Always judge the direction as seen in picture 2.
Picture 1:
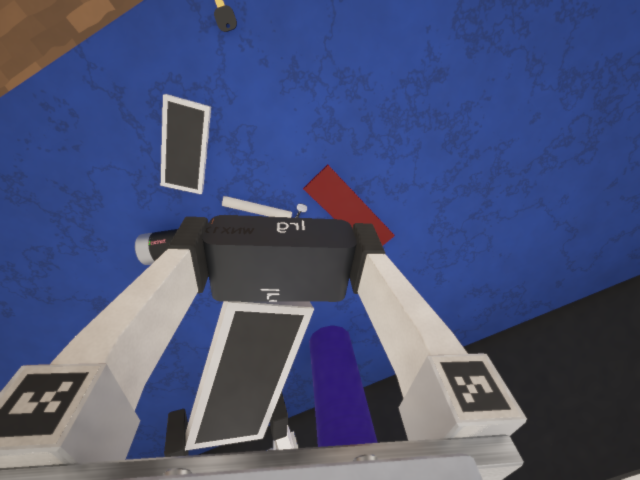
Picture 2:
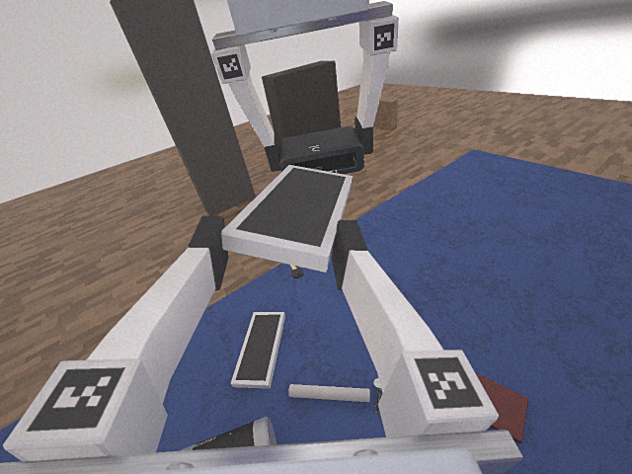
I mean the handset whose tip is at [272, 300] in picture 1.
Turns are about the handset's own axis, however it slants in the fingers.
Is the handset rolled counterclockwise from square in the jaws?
no
